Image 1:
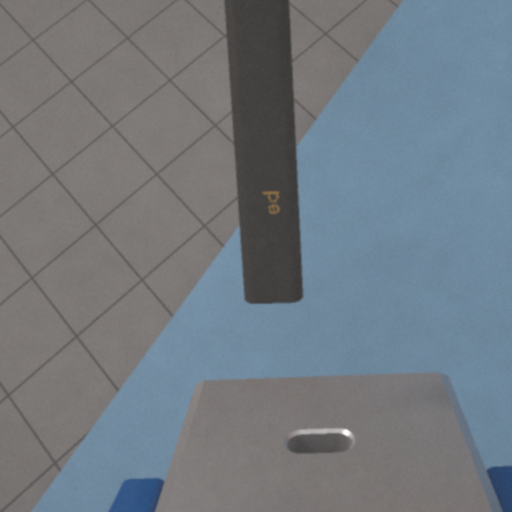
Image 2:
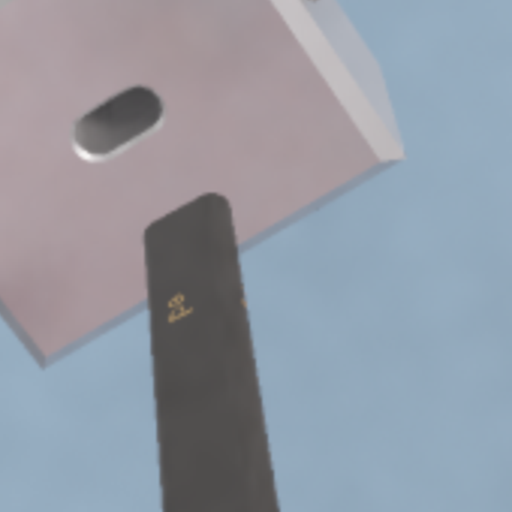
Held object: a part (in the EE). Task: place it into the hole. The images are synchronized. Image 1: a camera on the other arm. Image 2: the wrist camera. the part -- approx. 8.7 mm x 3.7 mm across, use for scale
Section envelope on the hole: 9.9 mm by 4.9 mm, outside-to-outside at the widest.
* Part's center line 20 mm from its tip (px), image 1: (266, 164)
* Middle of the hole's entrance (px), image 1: (319, 440)
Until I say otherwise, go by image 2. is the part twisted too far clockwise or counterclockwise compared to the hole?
clockwise
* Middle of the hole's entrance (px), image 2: (117, 123)
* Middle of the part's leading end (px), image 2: (186, 221)
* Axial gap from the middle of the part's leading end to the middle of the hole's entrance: 21.8 mm
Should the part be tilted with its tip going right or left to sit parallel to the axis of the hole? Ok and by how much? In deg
3° right
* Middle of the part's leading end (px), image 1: (274, 300)
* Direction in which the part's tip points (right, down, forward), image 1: [0.04, 0.98, 0.21]
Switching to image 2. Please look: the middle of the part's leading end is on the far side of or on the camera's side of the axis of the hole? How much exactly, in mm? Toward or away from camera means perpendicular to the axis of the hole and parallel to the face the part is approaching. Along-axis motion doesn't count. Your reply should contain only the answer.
0.4 mm to the camera's side
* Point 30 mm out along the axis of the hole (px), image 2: (107, 269)
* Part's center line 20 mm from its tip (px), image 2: (202, 355)
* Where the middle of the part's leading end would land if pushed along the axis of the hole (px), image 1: (281, 427)
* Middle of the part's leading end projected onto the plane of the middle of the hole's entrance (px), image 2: (185, 121)
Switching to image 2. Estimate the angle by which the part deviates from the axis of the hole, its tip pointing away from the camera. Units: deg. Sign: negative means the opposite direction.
-4
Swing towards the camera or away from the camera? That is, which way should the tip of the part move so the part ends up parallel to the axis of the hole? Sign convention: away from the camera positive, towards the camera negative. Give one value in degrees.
4
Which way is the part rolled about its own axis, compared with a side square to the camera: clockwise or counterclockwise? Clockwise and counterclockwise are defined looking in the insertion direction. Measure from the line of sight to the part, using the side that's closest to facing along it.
Counterclockwise
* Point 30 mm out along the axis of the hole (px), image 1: (312, 254)
